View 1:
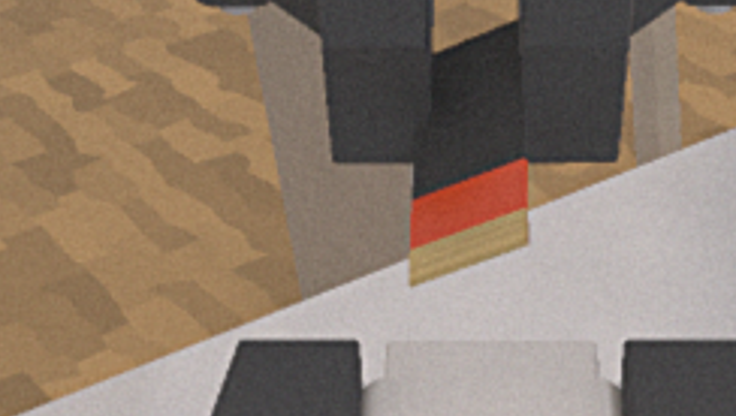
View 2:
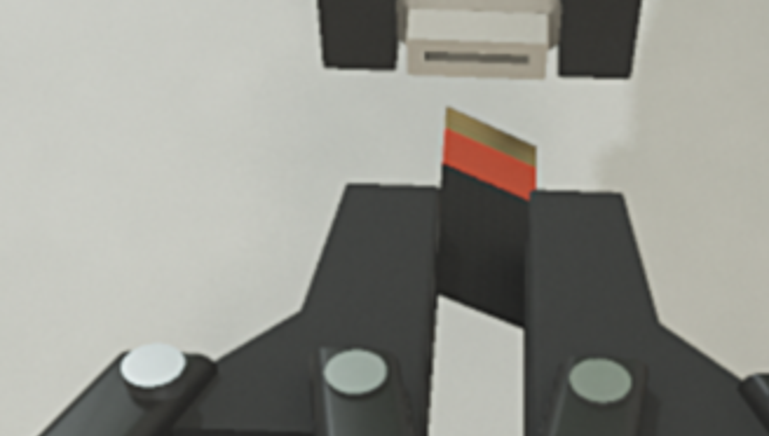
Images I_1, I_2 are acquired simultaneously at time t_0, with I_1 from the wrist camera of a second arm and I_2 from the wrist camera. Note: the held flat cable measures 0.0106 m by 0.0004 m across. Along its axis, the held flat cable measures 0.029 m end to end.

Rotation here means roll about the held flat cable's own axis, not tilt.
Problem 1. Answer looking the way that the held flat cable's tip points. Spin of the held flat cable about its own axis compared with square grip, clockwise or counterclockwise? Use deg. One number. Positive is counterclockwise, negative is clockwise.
-26
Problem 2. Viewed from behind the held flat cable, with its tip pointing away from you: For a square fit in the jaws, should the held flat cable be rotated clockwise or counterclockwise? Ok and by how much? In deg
26° counterclockwise
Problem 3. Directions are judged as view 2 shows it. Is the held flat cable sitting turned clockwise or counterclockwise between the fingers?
Clockwise
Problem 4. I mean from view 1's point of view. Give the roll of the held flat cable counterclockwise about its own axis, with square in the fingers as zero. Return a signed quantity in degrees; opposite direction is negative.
26
